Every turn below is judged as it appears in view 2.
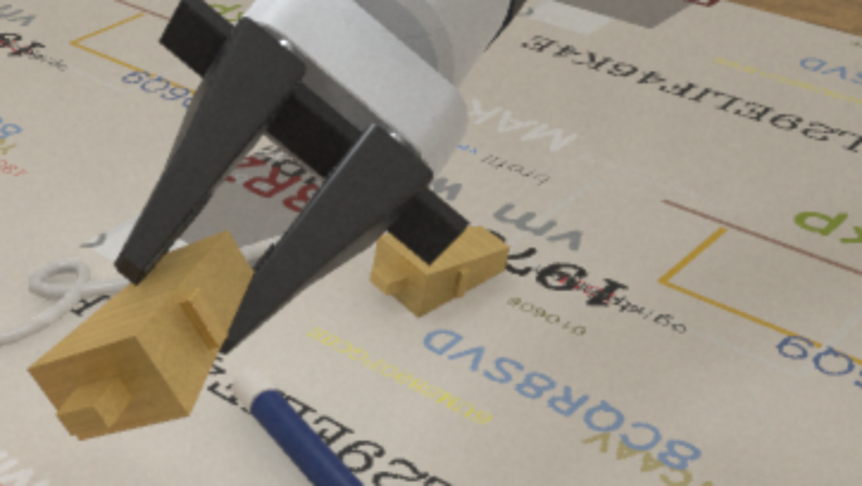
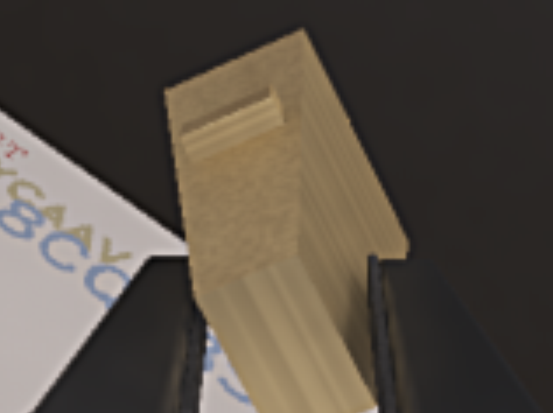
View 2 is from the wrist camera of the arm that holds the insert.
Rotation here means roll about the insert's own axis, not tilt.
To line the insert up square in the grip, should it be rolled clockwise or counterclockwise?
clockwise
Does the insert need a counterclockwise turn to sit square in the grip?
no
